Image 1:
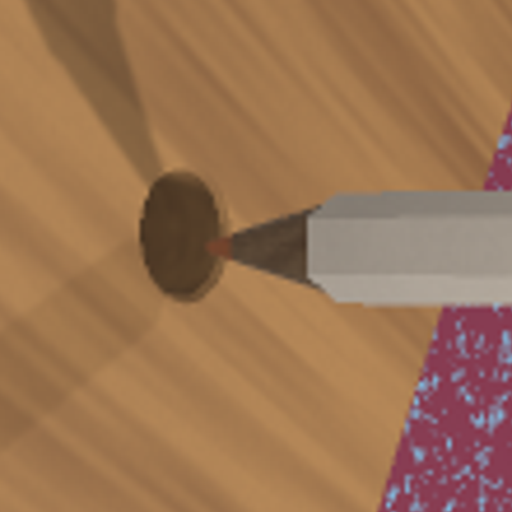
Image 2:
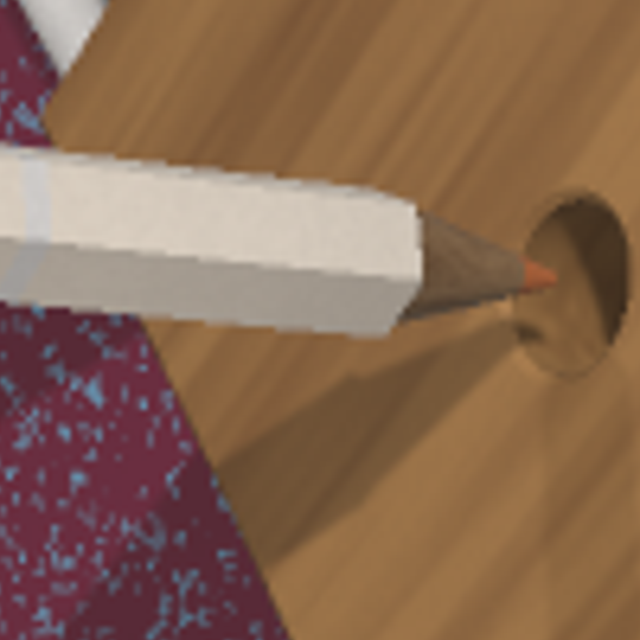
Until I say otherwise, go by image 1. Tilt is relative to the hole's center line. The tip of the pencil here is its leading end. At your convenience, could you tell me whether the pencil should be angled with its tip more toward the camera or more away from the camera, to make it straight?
Toward
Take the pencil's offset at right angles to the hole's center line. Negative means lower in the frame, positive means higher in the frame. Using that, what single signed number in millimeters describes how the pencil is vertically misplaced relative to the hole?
-1.0 mm
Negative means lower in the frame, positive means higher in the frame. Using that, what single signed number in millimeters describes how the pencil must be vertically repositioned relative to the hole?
+1.0 mm
